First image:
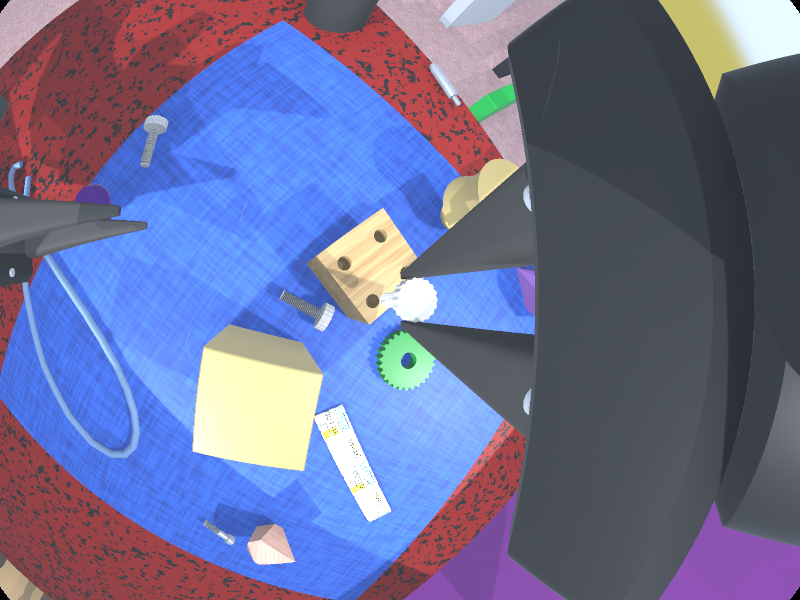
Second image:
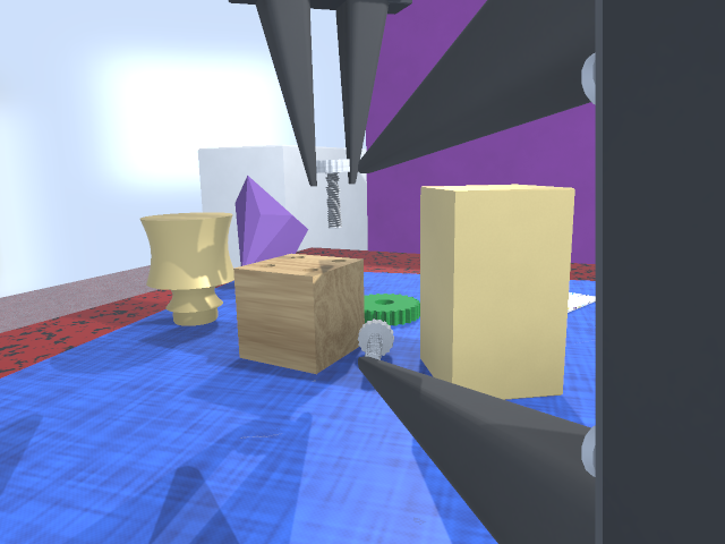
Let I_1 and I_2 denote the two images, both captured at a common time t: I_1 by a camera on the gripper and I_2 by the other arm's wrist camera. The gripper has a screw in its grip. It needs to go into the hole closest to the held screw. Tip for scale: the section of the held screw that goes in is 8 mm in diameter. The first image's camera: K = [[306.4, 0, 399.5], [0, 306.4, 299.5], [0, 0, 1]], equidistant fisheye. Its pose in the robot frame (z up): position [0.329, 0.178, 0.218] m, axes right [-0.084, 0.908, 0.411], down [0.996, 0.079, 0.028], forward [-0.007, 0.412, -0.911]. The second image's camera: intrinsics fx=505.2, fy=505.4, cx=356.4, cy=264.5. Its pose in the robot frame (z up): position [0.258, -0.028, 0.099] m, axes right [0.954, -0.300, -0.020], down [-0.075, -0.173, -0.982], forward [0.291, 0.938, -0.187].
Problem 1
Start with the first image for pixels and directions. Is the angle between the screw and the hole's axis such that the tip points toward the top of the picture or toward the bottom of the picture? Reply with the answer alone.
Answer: Down
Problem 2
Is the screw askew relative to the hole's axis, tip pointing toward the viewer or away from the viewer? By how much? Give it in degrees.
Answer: 0°
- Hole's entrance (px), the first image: (372, 301)
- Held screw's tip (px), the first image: (386, 299)
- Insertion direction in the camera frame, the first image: [-0.41, -0.03, 0.91]
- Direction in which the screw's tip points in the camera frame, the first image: [-0.41, 0.00, 0.91]
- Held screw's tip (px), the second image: (335, 227)
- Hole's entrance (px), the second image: (339, 260)
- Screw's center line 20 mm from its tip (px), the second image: (333, 190)
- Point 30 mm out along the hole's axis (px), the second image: (337, 206)
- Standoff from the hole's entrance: 18.3 mm
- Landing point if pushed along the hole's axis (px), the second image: (336, 260)
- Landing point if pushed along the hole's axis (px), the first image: (375, 299)
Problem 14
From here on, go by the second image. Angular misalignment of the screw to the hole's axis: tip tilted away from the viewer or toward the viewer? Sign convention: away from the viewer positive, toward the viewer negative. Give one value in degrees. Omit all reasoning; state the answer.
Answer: 1
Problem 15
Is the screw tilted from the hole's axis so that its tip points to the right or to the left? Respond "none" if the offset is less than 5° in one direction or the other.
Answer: none
